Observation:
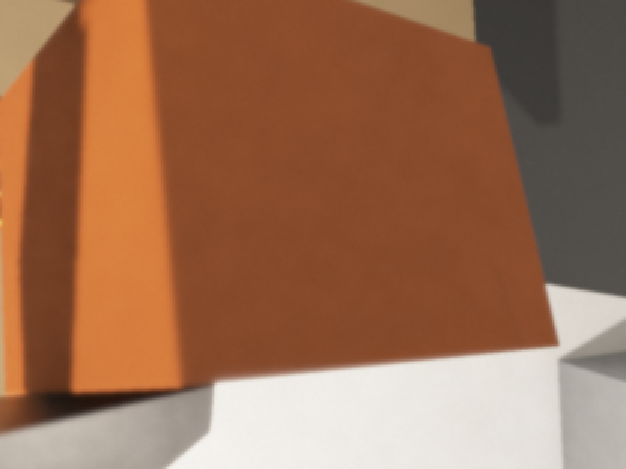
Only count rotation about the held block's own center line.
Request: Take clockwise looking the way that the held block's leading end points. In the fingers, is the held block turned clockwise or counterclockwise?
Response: Counterclockwise
